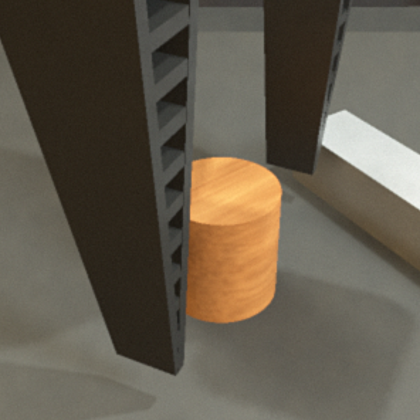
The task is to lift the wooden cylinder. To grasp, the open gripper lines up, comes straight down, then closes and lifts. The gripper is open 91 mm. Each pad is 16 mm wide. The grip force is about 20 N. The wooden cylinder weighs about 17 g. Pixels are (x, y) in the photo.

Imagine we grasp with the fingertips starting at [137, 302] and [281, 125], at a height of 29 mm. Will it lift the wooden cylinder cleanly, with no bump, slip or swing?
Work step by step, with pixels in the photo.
Way in: clear.
The fingers overlap it by 5 mm from their tips.
Width at the pads: 31 mm
Once gripped, the pads press on it head-on.
Weight: about 17 g
Center of mass: [221, 239], 1 mm horizontally from the middle of where it's gripped
The pads can hold that.
Answer: Yes
